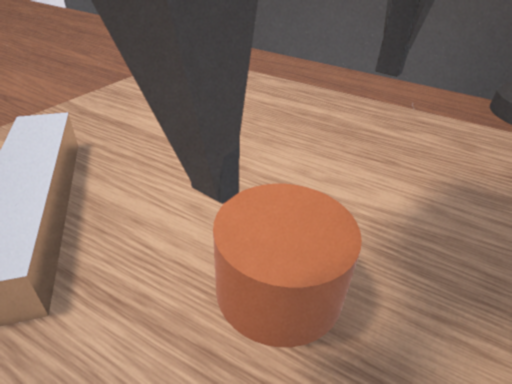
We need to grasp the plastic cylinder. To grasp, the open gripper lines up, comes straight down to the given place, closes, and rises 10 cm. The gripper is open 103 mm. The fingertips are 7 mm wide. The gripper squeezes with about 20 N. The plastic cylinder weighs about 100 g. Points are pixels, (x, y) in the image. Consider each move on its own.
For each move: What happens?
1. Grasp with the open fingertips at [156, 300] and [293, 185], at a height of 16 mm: A finger catches its edge, and pushes it aside.
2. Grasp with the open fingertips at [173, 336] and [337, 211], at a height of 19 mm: It's held firmly, and lifts cleanly.
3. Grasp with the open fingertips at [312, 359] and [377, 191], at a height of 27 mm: A finger catches its edge, and pushes it aside.
